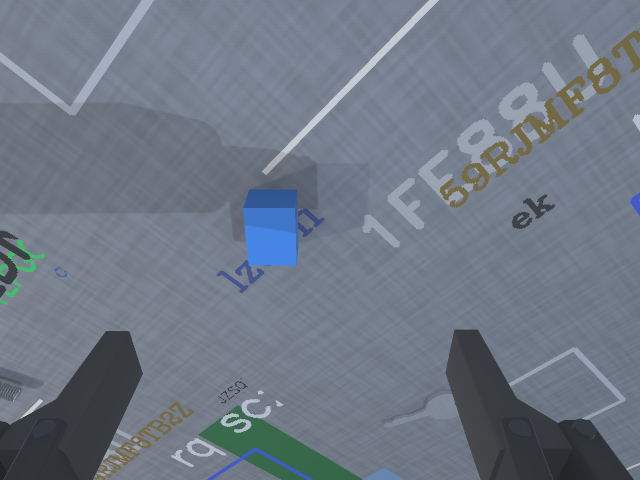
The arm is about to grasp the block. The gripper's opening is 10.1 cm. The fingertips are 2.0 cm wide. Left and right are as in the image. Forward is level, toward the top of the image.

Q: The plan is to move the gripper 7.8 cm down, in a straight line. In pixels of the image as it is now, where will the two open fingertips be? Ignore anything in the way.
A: (197, 232) and (407, 231)

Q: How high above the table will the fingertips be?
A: 2.3 cm

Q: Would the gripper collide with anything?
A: No.
